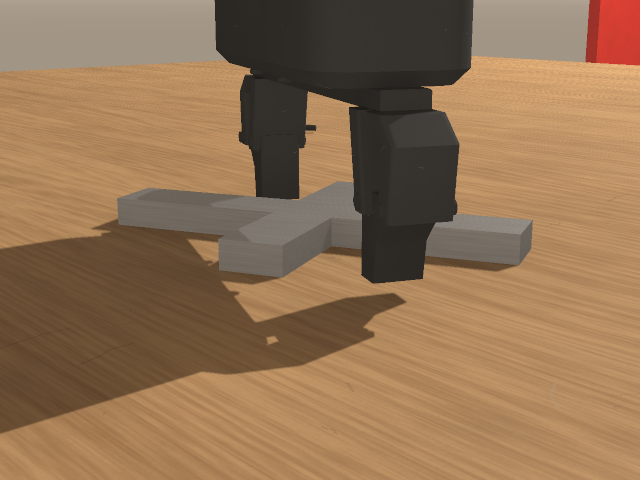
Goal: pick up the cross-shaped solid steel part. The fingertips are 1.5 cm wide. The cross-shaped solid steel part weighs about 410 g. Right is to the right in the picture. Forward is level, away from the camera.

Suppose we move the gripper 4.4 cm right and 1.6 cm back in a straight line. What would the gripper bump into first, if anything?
The cross-shaped solid steel part
